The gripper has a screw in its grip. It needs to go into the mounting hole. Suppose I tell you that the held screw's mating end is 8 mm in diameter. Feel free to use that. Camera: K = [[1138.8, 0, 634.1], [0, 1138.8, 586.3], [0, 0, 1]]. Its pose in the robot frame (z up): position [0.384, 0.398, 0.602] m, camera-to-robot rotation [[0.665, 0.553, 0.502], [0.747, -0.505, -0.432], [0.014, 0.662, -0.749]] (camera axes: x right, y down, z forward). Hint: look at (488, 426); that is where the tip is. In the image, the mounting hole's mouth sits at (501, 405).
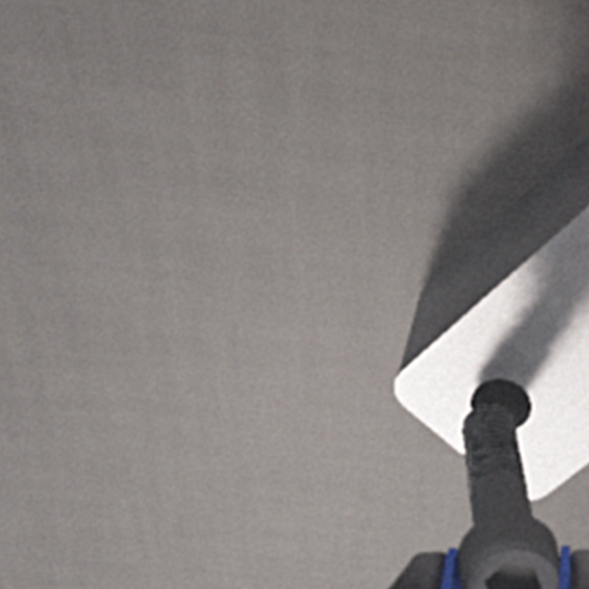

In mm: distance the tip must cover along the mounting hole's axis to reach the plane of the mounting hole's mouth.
5 mm
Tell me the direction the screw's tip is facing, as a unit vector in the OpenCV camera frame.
[-0.18, -0.65, 0.74]
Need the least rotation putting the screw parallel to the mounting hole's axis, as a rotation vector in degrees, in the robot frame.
[7, -6, 0]
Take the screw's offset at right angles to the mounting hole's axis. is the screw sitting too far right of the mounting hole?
no
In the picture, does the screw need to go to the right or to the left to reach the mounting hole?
It needs to go to the right.
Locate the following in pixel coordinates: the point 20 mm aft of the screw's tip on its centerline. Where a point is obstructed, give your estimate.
(501, 510)
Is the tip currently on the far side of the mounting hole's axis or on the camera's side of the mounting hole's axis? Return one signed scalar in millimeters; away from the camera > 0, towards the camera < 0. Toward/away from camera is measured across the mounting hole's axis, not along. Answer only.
0
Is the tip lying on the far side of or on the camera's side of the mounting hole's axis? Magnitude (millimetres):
0 mm
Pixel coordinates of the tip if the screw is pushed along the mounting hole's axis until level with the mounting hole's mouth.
(491, 406)
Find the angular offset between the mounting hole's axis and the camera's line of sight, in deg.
33
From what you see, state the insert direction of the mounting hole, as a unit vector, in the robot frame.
[0.00, 0.00, -1.00]
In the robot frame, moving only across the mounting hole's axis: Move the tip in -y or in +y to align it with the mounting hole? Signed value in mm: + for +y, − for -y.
1
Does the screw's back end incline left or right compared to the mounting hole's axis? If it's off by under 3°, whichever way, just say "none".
Right
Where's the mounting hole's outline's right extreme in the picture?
(532, 410)
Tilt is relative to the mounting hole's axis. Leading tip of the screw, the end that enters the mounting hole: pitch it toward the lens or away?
Toward the lens
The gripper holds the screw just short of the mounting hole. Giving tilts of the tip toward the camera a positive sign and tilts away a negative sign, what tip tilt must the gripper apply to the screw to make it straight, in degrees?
+2°
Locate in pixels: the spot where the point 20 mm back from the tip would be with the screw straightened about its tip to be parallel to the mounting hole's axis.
(475, 512)
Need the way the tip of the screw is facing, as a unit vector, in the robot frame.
[-0.11, -0.13, -0.99]
